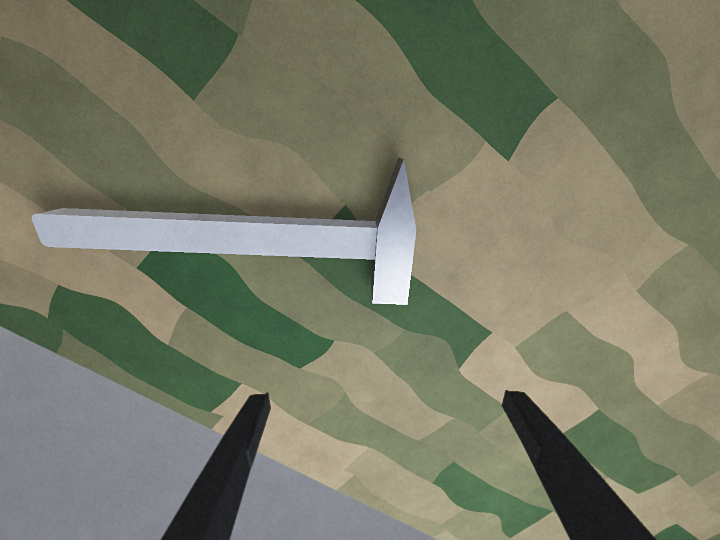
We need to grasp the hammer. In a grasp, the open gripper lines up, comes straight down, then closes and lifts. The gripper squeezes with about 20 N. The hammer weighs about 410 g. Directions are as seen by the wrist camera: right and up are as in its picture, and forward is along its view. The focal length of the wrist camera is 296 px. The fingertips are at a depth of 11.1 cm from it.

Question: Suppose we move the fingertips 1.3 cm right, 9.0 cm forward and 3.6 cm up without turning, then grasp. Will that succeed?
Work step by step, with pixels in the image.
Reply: Open fingertips: [330, 287] and [458, 286]
Their height above the table: 2.8 cm
Way in: clear.
Between the pads: nothing. They close 0.3 cm short of it.
Answer: No
